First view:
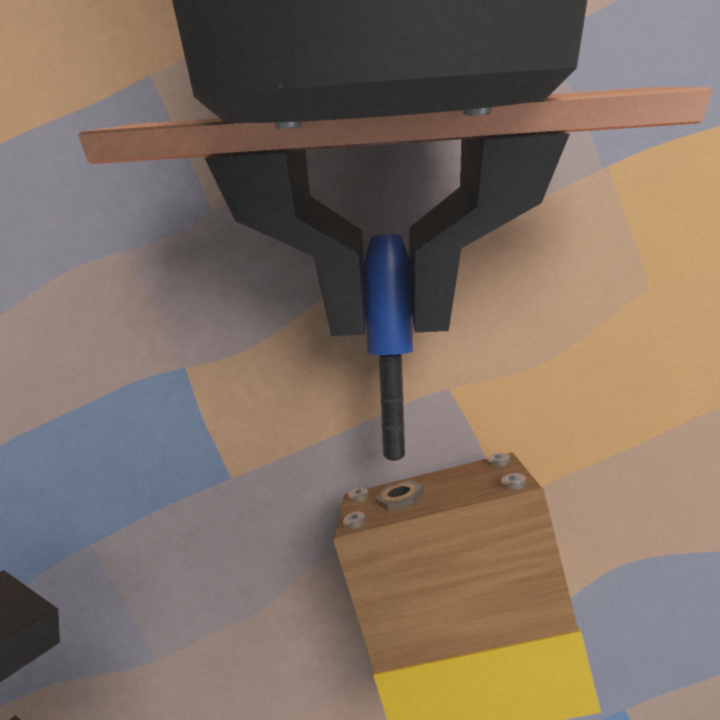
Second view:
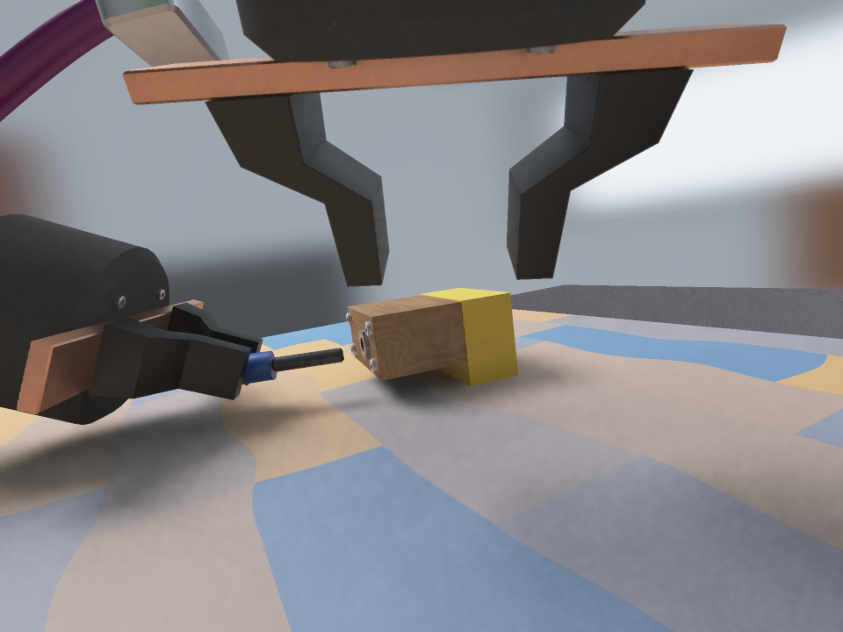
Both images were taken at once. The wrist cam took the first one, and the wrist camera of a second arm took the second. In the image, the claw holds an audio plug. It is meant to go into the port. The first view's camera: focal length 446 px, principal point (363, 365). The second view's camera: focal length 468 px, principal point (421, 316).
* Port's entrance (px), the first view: (398, 491)
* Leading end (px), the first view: (394, 458)
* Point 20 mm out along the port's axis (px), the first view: (379, 424)
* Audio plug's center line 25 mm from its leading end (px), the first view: (390, 370)
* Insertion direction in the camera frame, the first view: [0.28, 0.95, 0.12]
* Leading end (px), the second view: (343, 354)
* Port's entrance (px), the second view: (362, 344)
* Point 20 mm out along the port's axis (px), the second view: (316, 353)
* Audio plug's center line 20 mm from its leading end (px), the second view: (296, 361)
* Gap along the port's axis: 8.6 mm
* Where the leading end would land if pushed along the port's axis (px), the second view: (362, 350)
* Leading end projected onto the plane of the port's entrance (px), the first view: (402, 486)

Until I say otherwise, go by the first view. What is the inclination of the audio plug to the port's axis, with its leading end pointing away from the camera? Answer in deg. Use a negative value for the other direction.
1

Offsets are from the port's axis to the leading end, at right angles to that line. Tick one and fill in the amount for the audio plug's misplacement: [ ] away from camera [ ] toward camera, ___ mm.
Away from camera, 2.9 mm

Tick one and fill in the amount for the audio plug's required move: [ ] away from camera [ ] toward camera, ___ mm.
Toward camera, 2.9 mm

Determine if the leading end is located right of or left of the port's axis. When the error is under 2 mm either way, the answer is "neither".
neither

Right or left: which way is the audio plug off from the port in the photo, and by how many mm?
Right, 1.4 mm

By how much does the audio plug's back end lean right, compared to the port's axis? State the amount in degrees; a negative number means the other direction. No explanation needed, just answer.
13

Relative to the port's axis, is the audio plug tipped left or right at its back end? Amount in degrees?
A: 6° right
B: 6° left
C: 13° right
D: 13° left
C

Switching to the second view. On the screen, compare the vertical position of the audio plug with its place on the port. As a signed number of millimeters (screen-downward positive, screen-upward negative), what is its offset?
+2.8 mm
